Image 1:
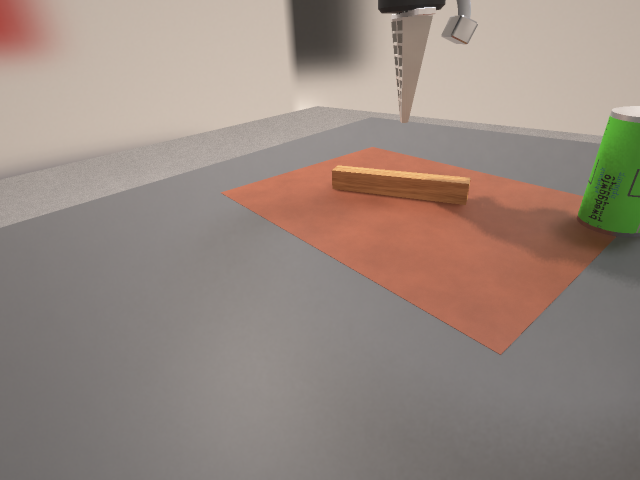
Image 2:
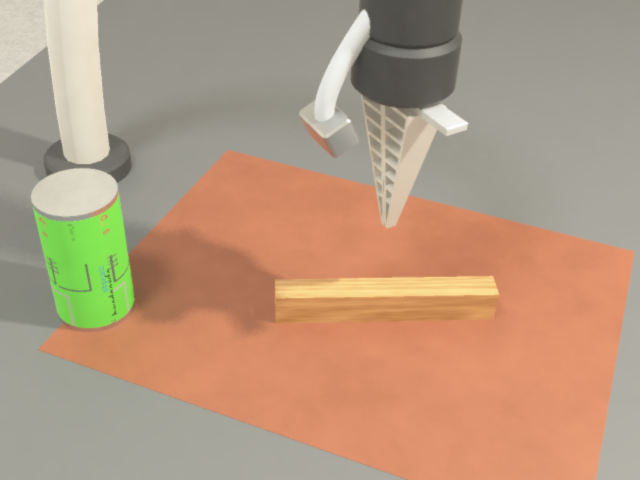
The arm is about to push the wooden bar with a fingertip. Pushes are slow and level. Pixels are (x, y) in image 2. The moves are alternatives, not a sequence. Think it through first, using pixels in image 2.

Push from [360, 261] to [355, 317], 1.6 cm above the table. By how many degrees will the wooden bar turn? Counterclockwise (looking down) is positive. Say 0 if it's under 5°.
Center of mass: [385, 299]
Looking along the push, its line passes 2.4 cm right of the center of mass.
Pushing on the right turns it counterclockwise.
Answer: 25

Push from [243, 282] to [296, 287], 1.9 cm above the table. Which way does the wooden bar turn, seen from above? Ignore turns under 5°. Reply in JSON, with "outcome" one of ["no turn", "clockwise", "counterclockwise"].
Center of mass: [385, 299]
Looking along the push, its line passes 0.1 cm right of the center of mass.
That leaves almost no lever to turn it.
Answer: {"outcome": "no turn"}

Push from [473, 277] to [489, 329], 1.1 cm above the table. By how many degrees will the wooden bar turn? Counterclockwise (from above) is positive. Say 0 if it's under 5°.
Center of mass: [385, 299]
Looking along the push, its line passes 8.5 cm left of the center of mass.
Pushing on the left turns it clockwise.
Answer: -26

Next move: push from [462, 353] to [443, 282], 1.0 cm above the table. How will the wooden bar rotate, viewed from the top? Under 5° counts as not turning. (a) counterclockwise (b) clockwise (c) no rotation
Center of mass: [385, 299]
Looking along the push, its line passes 5.7 cm right of the center of mass.
Pushing on the right turns it counterclockwise.
Answer: a

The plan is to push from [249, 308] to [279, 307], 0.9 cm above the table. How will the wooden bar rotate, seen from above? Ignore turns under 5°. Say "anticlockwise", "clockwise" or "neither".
Center of mass: [385, 299]
The line of the push goes through the center of mass.
That leaves almost no lever to turn it.
Answer: neither
